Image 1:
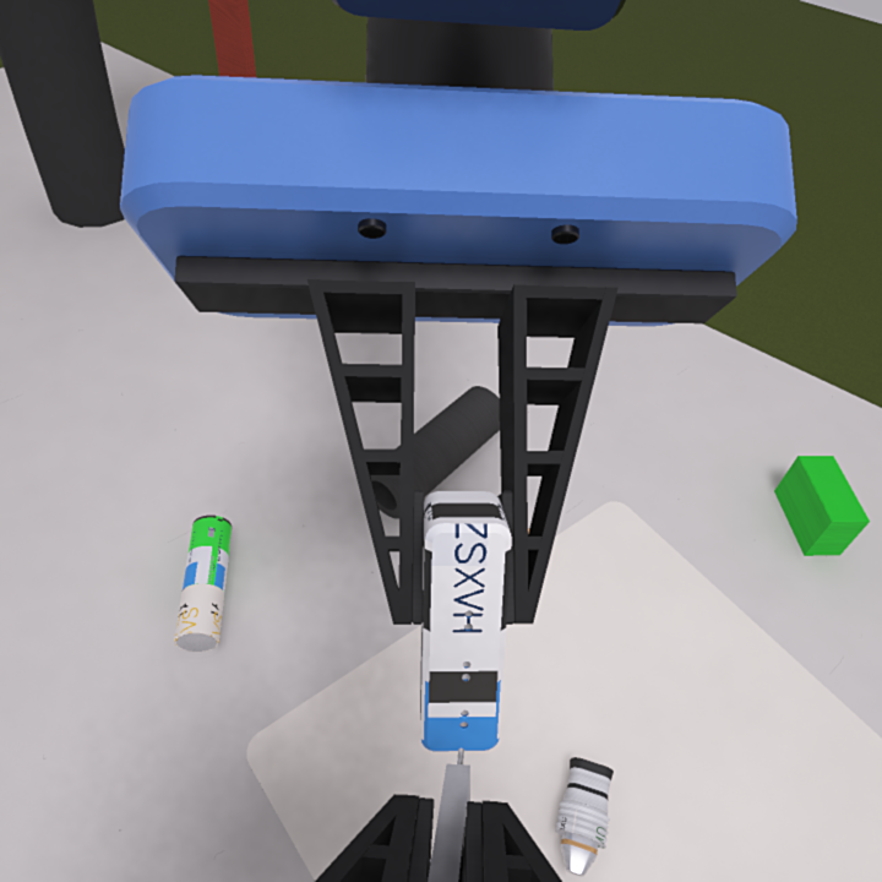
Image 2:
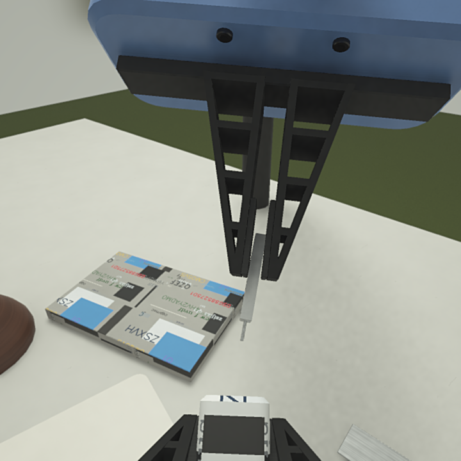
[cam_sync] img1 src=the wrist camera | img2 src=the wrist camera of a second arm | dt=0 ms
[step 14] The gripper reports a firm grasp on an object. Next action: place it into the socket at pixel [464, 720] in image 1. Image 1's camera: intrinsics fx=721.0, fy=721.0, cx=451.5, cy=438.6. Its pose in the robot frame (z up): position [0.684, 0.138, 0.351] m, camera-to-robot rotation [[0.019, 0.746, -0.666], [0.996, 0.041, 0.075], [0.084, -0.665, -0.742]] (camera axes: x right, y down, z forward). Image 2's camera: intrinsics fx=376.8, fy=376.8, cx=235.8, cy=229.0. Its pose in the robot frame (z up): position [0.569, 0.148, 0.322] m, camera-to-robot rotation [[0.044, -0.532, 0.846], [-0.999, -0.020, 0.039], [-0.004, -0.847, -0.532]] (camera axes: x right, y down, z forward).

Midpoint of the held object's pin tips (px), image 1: x=461, y=758
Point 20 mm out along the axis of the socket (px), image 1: x=474, y=806
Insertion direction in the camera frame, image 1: [-0.06, -0.29, 0.95]
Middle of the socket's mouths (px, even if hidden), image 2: x=233, y=402
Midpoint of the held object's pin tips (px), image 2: x=241, y=340
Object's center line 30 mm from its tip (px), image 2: x=258, y=246
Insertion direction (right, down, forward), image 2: [-0.04, 0.89, -0.45]
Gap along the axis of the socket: 17 mm
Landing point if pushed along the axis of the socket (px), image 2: x=240, y=401
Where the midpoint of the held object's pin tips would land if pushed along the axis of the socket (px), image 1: x=454, y=691
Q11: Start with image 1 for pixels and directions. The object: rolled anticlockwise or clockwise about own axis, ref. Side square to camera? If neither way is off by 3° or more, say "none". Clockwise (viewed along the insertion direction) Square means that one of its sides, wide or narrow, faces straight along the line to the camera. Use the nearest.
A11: Anticlockwise
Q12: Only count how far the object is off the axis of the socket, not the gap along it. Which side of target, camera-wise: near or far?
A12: Near.
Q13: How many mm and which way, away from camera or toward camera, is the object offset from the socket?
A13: 6 mm toward the camera.
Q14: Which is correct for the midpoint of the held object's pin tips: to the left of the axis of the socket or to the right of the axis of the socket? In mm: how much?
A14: Left, 1 mm
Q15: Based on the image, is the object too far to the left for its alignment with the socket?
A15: Yes
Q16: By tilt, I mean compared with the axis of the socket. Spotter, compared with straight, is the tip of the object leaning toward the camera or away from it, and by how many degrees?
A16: Away from the camera, 9°
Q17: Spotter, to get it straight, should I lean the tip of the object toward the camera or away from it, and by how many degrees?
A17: Toward the camera, 9°
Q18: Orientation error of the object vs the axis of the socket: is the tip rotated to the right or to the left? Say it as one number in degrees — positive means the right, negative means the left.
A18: +8
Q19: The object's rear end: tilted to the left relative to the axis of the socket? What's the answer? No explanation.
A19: Yes
